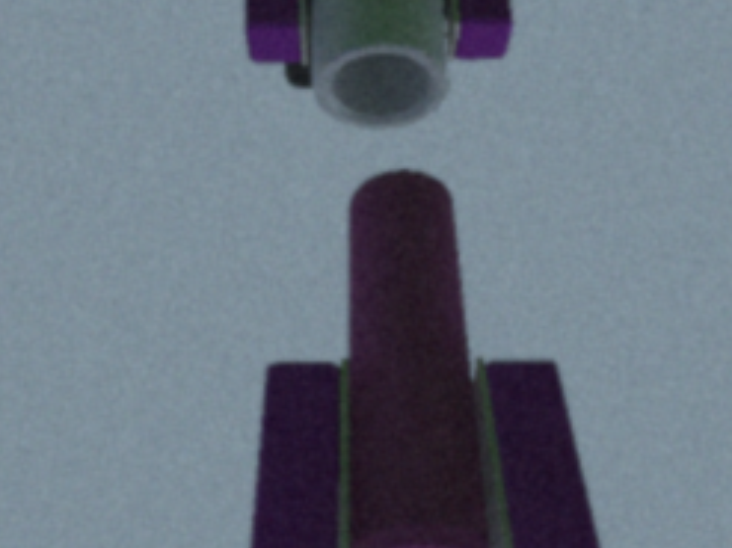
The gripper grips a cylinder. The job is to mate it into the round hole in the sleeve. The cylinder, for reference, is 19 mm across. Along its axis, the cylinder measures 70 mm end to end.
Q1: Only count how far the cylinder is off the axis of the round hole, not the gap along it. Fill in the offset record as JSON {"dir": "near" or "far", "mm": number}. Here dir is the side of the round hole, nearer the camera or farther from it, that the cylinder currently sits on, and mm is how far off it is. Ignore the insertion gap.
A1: {"dir": "near", "mm": 1}

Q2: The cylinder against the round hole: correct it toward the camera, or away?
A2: away

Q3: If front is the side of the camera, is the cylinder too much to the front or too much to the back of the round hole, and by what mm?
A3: Too much to the front, 1 mm.

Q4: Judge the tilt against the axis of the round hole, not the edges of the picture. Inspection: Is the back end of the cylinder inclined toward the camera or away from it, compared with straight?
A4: The back end is inclined 15° toward the camera.

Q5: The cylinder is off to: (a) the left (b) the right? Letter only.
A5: b

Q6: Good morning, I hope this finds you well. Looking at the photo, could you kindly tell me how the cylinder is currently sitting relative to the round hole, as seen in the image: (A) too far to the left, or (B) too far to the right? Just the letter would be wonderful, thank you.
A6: B
